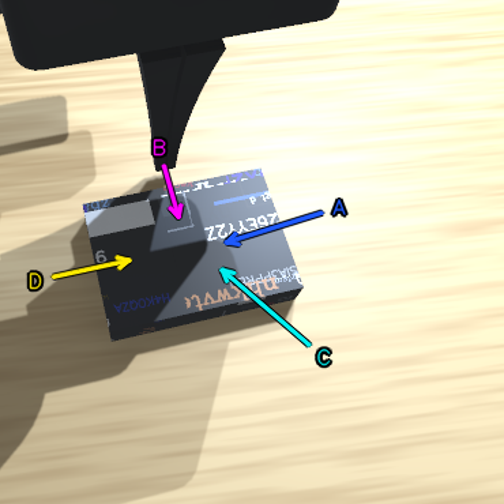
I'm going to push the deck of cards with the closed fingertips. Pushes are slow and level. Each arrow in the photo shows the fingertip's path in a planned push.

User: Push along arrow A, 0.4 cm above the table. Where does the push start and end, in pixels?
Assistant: From (321, 212) to (226, 242)

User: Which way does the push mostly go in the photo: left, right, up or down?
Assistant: left

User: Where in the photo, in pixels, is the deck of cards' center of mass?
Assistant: (188, 251)

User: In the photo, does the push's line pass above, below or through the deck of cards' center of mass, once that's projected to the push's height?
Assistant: Through it

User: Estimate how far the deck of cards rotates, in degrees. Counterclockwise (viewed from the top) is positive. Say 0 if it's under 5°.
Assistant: 0
